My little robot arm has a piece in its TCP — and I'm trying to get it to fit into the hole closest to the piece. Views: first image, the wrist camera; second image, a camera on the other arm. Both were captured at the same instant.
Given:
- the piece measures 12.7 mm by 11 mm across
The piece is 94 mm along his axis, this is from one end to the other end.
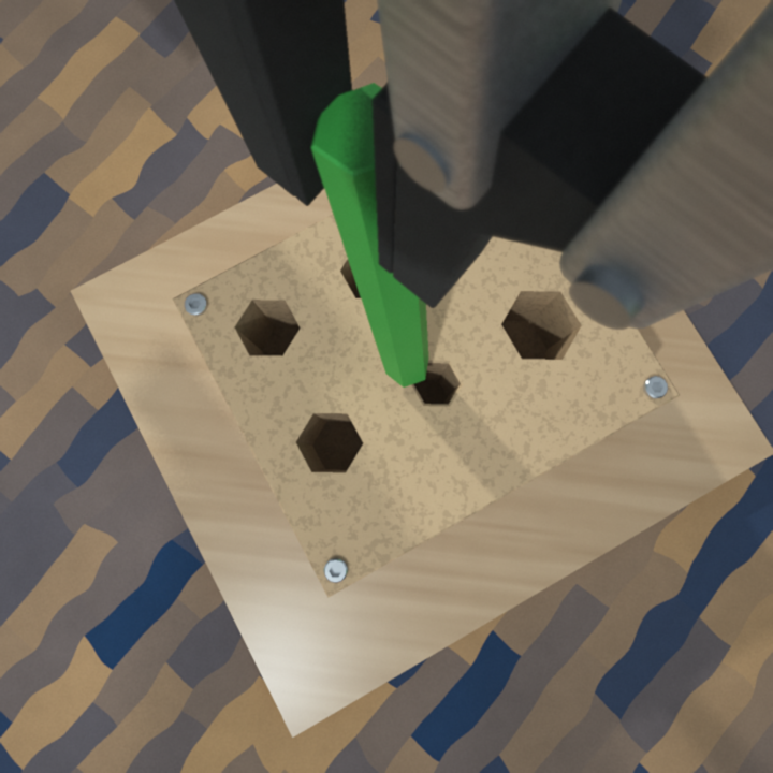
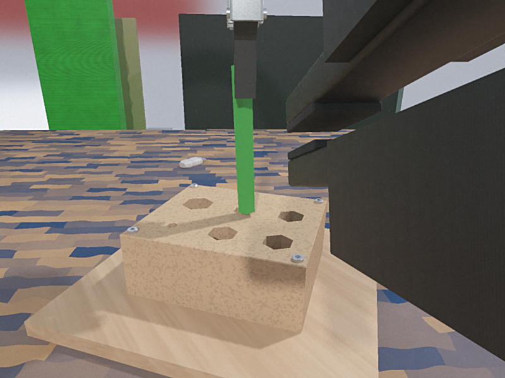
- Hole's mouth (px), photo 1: (436, 383)
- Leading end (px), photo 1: (407, 366)
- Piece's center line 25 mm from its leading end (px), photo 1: (401, 335)
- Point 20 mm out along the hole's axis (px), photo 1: (444, 372)
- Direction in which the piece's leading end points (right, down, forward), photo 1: [0.09, 0.25, 0.96]
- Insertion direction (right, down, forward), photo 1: [0.00, 0.13, 0.99]
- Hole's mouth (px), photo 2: (242, 209)
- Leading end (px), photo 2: (246, 209)
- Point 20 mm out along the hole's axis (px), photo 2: (242, 183)
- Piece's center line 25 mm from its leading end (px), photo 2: (245, 177)
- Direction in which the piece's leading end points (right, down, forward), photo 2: [0.02, 0.87, 0.49]
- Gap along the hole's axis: 3.9 mm
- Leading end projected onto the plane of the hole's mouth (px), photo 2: (246, 215)
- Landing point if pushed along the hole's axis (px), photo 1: (407, 368)

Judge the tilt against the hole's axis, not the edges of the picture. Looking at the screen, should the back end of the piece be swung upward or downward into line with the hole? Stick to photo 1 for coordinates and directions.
downward

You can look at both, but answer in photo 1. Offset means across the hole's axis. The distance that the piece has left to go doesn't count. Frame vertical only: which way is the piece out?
Toward the top

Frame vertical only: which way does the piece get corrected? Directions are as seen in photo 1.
Toward the bottom

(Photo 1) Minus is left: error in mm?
-8.5 mm

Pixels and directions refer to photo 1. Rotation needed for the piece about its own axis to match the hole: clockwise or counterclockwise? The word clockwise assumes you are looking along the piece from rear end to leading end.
Clockwise

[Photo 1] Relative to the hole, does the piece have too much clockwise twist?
No.
